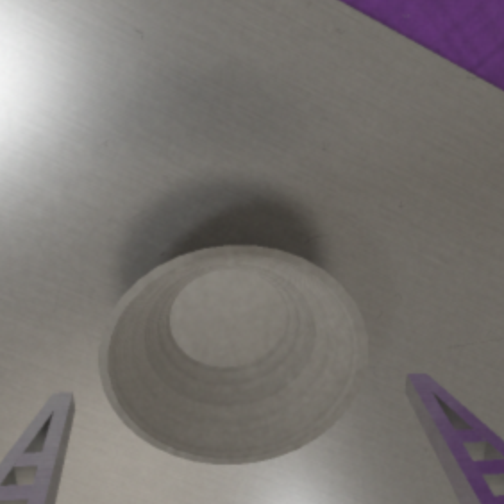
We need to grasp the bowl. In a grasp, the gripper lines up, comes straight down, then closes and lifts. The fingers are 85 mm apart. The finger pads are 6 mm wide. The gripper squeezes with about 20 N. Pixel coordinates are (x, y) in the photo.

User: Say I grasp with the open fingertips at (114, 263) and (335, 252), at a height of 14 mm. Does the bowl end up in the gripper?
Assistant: No.
